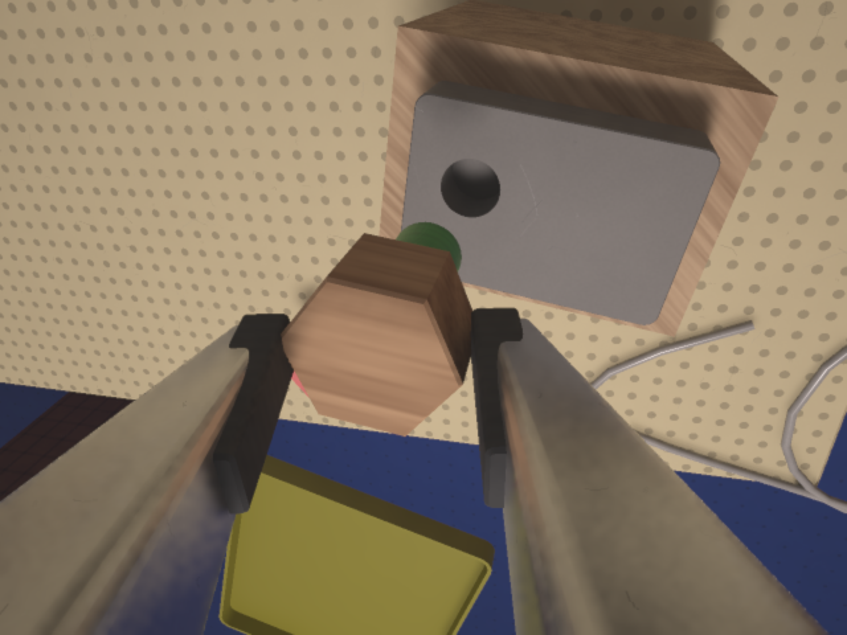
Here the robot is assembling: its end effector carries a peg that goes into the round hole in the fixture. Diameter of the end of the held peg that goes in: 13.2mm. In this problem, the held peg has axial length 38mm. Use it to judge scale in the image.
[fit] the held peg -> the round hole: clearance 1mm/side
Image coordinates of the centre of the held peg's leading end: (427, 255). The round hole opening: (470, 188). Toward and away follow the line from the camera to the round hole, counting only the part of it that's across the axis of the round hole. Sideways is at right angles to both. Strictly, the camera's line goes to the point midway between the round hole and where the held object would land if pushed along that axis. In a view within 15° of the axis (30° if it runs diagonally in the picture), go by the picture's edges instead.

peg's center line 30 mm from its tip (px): (383, 335)
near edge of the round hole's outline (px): (485, 163)
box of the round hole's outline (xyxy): [440, 158, 500, 217]
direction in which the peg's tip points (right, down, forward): [0.20, -0.47, 0.86]
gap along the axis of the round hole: 42 mm
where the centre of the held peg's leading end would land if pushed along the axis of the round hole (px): (469, 183)
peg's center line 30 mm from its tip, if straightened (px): (376, 341)
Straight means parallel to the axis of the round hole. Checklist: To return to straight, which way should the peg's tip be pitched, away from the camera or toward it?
The tip should be pitched 3° toward the camera.
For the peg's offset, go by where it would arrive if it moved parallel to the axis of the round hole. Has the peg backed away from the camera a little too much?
No
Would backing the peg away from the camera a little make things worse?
No
